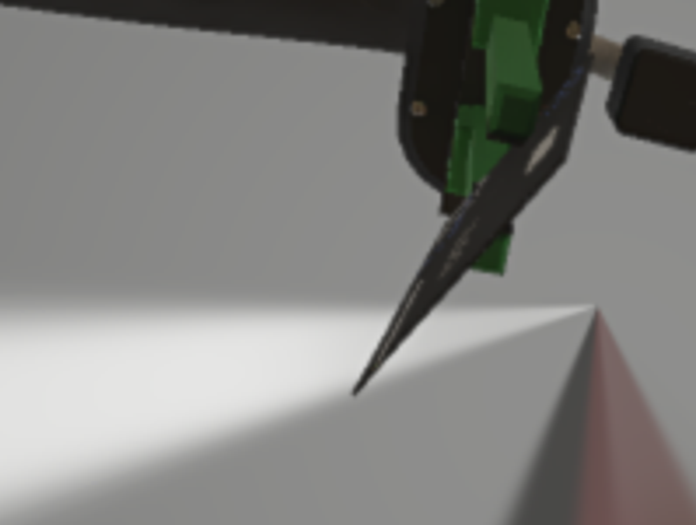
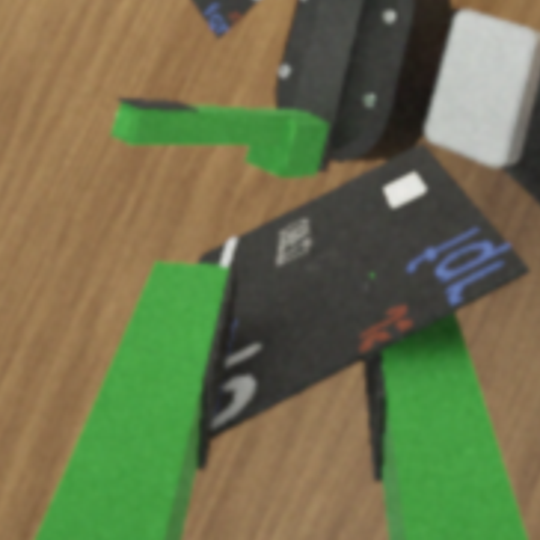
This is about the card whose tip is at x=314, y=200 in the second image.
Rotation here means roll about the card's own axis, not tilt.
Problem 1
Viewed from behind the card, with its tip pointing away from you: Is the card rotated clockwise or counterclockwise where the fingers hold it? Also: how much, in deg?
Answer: Counterclockwise, 28°
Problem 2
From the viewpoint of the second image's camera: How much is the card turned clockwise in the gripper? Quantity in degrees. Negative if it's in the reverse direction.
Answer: -28
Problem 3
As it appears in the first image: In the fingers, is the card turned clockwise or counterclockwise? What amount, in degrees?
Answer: Clockwise, 28°
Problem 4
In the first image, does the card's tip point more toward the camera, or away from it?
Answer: Toward
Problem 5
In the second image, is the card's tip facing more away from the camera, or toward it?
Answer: Away
